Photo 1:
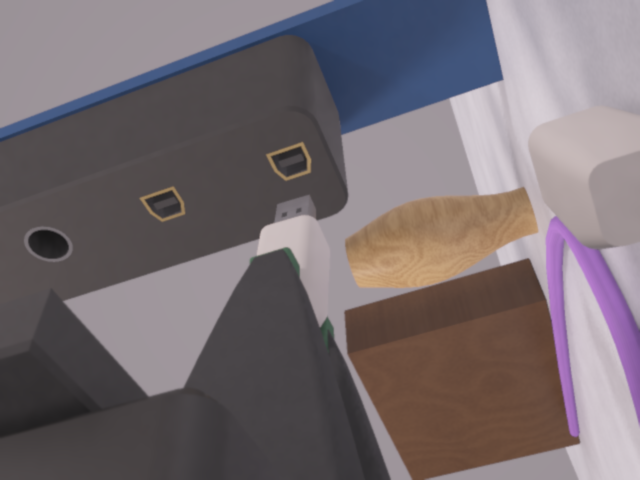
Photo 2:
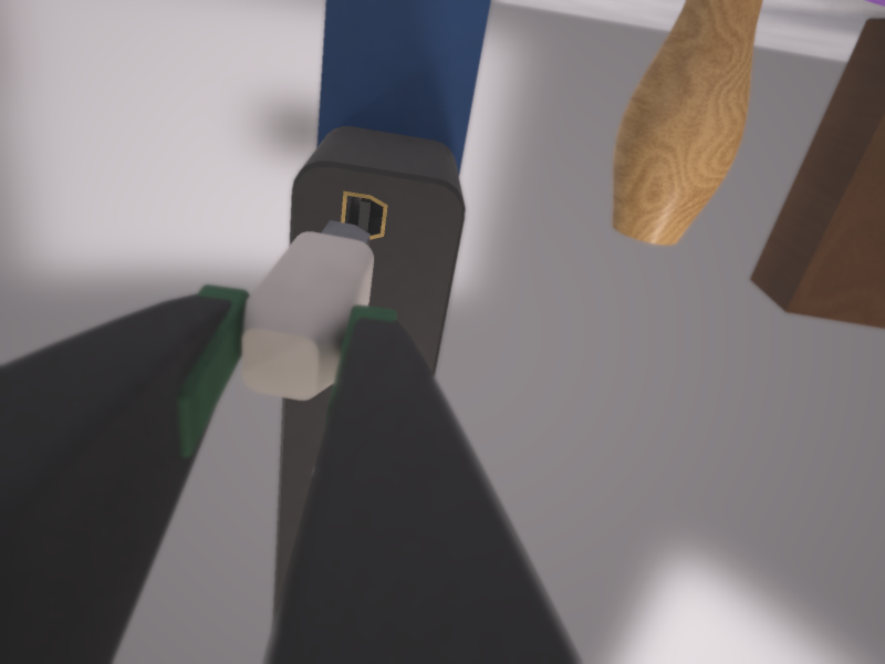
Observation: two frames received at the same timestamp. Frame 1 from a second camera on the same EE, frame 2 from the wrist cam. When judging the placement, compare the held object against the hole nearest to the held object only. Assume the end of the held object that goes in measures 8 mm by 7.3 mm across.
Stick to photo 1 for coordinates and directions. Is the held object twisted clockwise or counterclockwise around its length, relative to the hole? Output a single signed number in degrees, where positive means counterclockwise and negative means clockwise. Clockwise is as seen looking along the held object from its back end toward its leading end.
0
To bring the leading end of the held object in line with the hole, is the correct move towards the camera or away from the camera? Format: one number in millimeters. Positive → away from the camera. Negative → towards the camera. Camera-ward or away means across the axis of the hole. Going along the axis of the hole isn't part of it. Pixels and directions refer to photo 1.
1.6
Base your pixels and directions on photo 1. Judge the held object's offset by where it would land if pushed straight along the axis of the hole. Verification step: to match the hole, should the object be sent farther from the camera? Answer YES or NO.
YES
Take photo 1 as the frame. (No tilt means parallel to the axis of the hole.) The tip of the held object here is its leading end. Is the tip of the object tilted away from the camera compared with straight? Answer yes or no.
yes
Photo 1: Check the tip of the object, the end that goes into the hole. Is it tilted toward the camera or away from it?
Away from it
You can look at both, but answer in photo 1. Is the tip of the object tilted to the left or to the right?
The tip is tilted to the right.
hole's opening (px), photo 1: [291, 162]
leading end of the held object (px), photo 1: [299, 211]
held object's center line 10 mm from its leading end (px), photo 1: [296, 236]
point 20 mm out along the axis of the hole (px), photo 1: [292, 210]
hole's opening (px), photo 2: [363, 217]
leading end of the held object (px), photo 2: [349, 244]
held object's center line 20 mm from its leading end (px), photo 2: [320, 294]
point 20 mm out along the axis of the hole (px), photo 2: [354, 251]
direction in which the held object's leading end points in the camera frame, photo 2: [0.08, -0.50, 0.86]
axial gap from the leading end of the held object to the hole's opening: 22.4 mm
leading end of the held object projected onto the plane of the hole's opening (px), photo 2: [360, 207]
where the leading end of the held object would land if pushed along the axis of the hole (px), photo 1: [297, 157]
